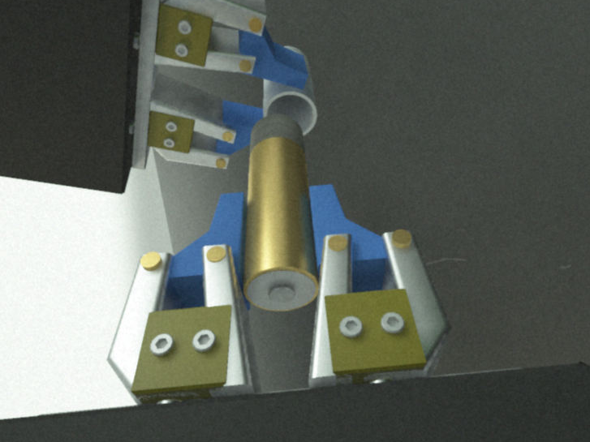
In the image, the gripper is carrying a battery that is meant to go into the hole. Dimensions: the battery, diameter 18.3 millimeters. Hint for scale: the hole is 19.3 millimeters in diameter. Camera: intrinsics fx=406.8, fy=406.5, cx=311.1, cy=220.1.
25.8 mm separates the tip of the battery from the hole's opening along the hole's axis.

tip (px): [277, 136]
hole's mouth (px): [290, 116]
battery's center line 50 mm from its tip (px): [280, 244]
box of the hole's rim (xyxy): [266, 94, 313, 136]
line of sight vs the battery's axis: 34°
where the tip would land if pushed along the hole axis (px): [276, 99]
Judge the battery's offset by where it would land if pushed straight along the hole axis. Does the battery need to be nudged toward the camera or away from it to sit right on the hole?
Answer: Away from it
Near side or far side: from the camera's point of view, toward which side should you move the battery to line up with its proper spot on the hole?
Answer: Far side
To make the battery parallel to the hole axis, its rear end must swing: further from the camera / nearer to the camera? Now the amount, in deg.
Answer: 0°
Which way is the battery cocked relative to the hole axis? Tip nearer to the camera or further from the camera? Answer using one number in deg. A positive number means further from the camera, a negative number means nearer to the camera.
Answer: 0
